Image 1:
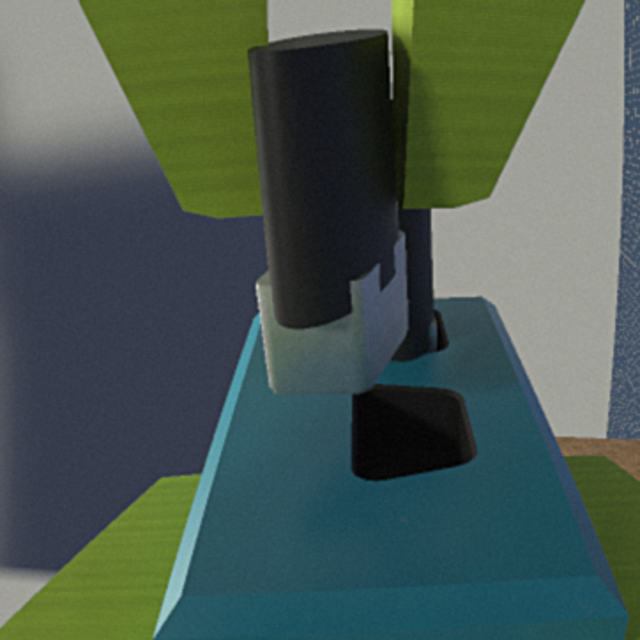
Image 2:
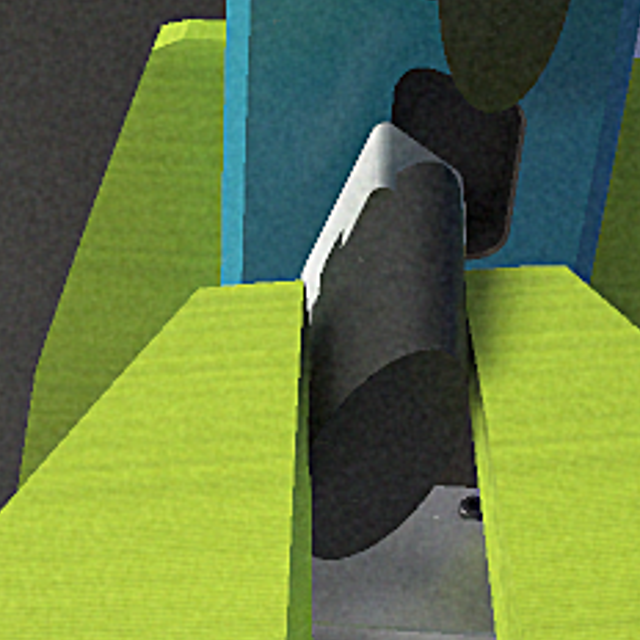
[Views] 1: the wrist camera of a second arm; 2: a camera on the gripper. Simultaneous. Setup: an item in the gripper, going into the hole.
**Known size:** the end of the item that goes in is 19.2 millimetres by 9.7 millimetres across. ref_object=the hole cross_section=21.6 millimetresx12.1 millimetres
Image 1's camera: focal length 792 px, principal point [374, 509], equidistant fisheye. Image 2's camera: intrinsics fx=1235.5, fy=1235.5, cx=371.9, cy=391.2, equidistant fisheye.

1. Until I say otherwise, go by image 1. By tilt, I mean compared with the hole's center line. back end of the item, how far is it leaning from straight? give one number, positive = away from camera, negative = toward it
-4°
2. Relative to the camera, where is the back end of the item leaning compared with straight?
Toward the camera
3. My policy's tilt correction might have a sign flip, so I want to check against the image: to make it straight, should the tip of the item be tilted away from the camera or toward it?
The tip should be tilted toward the camera.
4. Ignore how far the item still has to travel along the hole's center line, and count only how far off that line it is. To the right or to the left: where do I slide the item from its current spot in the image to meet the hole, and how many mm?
To the right, 6.5 mm
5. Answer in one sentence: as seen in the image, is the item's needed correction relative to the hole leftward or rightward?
Its needed correction is rightward.
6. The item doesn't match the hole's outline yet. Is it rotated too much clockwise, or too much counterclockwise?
It's rotated too much clockwise.
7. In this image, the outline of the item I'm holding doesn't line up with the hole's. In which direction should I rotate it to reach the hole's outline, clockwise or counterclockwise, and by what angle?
Counterclockwise, 19°.
